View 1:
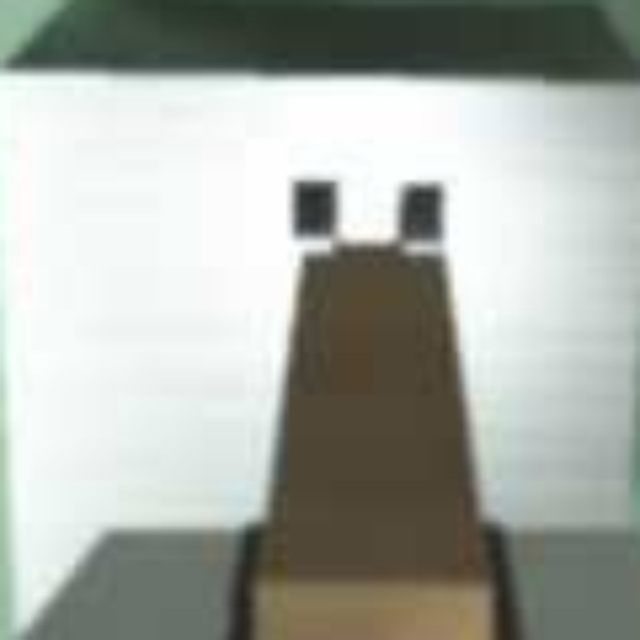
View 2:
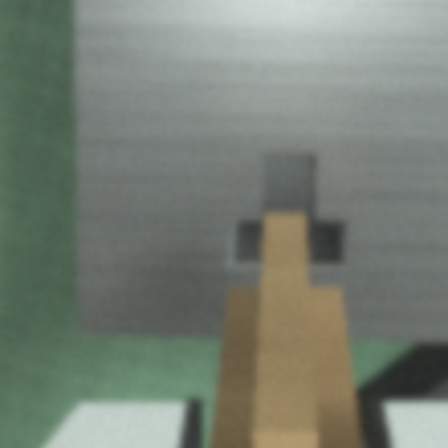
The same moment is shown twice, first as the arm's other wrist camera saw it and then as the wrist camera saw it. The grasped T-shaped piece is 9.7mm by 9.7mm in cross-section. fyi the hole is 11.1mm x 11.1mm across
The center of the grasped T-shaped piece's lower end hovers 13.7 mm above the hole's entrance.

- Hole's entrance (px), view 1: (367, 252)
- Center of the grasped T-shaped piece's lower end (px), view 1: (373, 318)
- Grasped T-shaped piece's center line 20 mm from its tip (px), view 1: (373, 473)
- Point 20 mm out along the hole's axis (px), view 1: (366, 371)
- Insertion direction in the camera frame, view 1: [0.00, -0.24, 0.97]
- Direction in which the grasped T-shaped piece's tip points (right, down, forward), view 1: [0.00, -0.24, 0.97]
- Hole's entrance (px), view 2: (289, 211)
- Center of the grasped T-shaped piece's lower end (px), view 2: (284, 268)
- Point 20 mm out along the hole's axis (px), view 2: (290, 287)
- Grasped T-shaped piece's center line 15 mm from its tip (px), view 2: (284, 340)
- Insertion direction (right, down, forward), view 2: [0.00, -0.16, 0.99]
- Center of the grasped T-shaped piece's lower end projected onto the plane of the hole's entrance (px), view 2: (284, 218)
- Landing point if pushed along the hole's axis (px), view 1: (373, 243)
